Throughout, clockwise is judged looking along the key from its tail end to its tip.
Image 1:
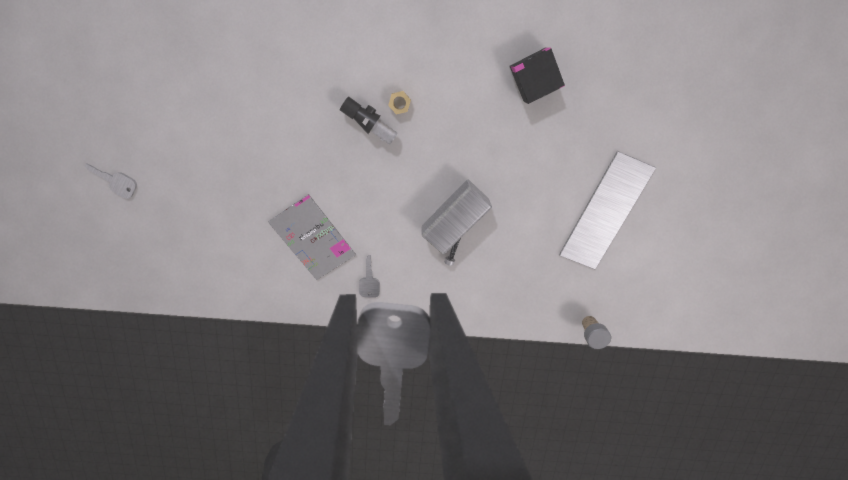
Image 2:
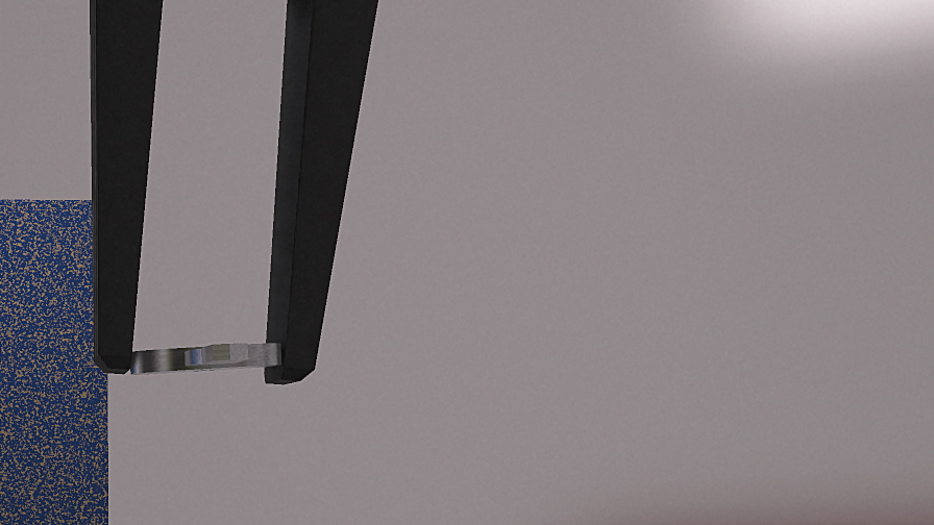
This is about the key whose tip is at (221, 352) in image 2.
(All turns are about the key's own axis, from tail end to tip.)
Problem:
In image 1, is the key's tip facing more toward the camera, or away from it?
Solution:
away

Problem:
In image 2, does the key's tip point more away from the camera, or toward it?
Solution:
toward

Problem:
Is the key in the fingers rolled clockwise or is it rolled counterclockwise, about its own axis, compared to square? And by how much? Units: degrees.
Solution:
7 deg clockwise
